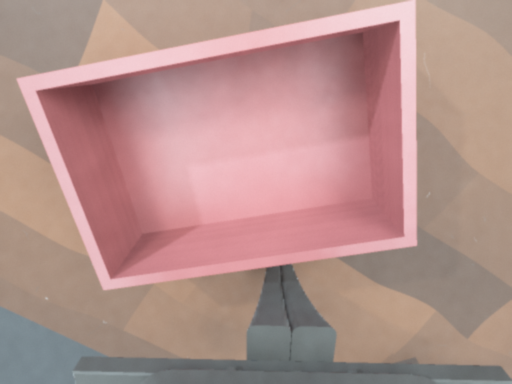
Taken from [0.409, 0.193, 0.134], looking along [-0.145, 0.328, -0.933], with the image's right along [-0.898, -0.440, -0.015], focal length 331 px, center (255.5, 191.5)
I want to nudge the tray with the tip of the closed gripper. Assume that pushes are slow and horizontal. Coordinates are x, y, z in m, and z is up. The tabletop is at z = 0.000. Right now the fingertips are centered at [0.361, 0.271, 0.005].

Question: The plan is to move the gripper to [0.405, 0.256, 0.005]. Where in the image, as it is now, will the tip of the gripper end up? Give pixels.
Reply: [204, 209]

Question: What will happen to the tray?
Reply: It slides, and turns clockwise by about 20° (seen from above).

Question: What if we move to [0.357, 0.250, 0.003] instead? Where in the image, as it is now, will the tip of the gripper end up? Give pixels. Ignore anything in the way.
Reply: [308, 241]

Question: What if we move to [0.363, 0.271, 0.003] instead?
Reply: [276, 272]
